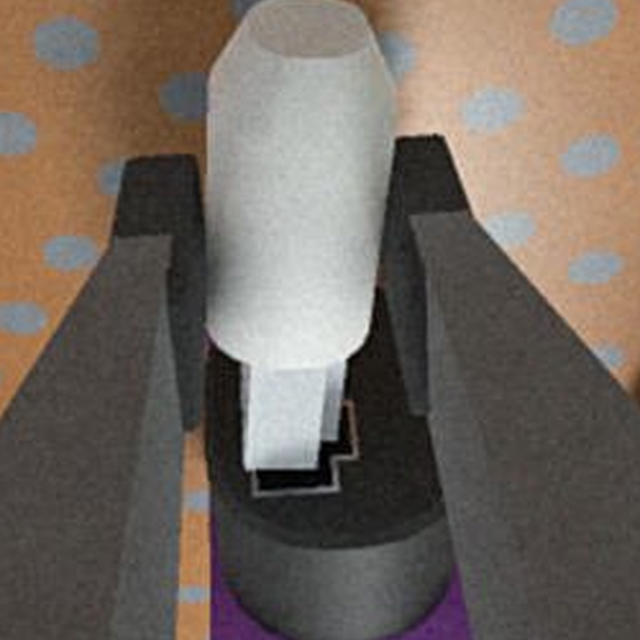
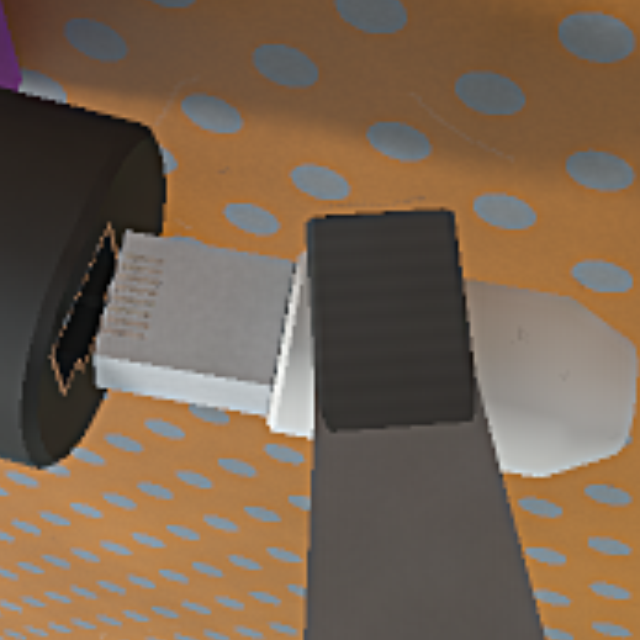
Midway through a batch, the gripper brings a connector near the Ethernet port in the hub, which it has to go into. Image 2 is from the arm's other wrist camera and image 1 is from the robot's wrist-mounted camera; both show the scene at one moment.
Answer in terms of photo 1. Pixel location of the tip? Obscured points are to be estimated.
[277, 422]
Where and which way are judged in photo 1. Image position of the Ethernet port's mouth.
[291, 433]
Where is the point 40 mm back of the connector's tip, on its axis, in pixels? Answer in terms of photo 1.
[304, 78]
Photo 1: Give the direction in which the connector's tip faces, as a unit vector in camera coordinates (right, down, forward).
[-0.05, 0.80, 0.60]
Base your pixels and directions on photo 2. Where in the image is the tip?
[109, 308]
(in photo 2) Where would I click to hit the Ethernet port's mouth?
[86, 308]
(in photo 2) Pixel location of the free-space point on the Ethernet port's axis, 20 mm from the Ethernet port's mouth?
[309, 369]
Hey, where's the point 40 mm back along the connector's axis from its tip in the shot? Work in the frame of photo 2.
[568, 388]
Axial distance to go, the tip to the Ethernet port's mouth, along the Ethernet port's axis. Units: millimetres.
2.2 mm
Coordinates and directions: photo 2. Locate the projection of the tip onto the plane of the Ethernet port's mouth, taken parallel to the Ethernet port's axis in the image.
[84, 301]
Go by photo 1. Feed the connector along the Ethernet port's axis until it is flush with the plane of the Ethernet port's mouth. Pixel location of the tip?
[277, 434]
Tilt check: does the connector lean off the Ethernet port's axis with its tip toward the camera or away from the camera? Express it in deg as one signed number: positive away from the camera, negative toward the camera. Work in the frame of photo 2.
-8
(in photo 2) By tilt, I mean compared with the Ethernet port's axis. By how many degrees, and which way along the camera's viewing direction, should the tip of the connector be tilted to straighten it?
8° away from the camera
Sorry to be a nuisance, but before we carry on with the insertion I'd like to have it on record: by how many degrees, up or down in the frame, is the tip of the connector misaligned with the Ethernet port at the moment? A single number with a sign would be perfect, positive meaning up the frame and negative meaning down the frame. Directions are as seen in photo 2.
-5°
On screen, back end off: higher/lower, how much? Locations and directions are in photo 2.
Higher, 5°
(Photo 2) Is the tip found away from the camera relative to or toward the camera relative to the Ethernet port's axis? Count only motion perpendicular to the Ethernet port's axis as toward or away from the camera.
Toward
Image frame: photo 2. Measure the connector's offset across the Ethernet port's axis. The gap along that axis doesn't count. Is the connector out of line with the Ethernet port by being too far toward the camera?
Yes
